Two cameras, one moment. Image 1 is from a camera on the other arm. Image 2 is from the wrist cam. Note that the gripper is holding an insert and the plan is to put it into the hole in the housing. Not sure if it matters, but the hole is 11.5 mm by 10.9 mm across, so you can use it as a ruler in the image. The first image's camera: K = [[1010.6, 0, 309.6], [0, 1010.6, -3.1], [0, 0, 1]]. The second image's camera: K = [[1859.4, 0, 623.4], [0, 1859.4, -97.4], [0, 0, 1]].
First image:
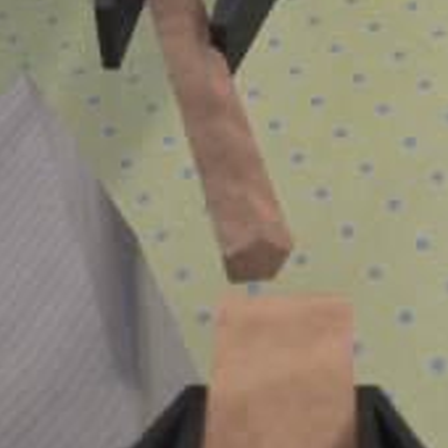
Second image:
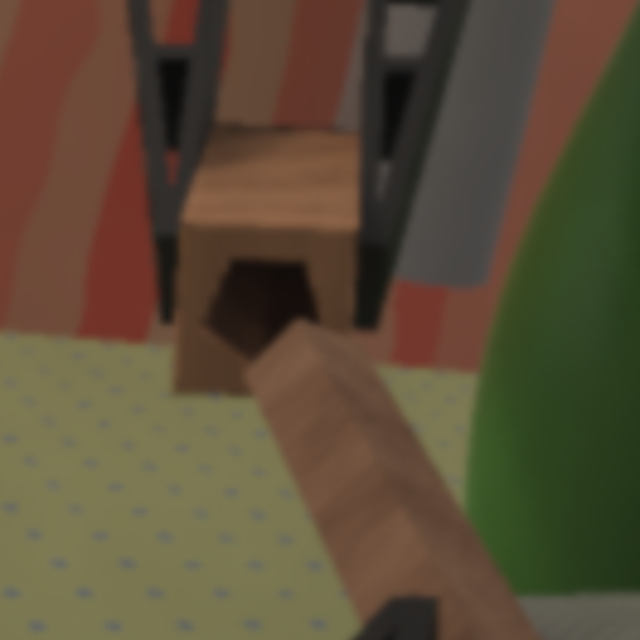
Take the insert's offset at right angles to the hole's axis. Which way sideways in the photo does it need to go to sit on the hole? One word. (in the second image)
left
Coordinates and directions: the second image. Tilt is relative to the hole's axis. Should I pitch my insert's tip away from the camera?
Yes.
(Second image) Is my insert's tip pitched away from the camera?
No.
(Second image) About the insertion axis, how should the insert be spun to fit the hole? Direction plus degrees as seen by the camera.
CCW 25°
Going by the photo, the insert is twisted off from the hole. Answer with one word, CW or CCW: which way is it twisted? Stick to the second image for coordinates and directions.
CW
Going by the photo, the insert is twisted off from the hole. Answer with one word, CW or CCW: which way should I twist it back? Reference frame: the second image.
CCW
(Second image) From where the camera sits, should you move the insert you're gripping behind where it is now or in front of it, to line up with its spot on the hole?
In front
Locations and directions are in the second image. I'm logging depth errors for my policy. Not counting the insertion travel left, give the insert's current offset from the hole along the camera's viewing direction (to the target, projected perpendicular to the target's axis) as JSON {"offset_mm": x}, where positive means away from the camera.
{"offset_mm": 1.2}
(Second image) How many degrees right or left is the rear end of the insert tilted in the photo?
17° right.
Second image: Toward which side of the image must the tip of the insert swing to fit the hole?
Right
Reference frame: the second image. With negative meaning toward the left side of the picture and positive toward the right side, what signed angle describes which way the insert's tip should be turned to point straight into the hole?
+17°
